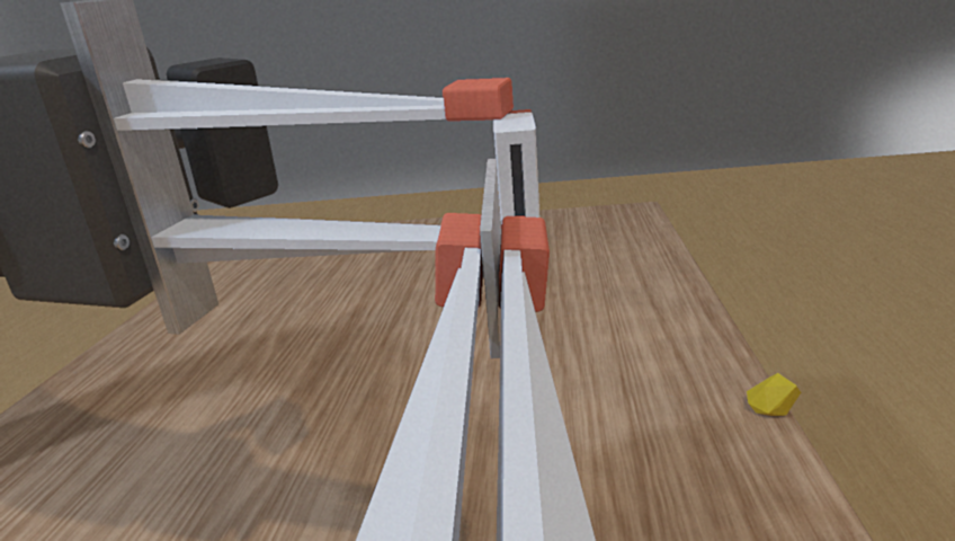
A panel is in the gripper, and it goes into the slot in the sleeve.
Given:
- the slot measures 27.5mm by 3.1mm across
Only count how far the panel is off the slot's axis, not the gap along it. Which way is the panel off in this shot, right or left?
It's off to the left.
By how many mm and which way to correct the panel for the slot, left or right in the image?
6.0 mm right
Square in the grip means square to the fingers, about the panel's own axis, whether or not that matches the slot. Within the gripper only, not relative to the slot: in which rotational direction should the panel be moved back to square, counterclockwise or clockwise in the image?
Clockwise
